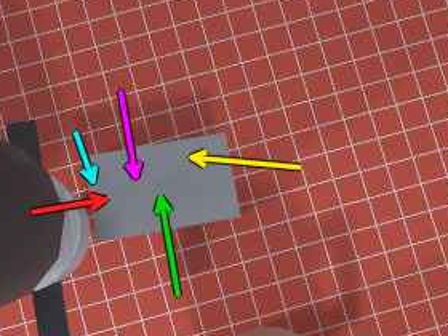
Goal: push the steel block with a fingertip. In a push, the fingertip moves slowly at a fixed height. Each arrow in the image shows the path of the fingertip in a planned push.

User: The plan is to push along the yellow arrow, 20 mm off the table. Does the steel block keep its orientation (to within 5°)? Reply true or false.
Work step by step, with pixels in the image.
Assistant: The push goes from [298, 167] to [191, 157].
In the image, it goes mostly left.
The center of mass is at [160, 189].
The push's line passes above the center of mass.
Pushing left, above the center of mass, turns it counterclockwise.
Answer: false
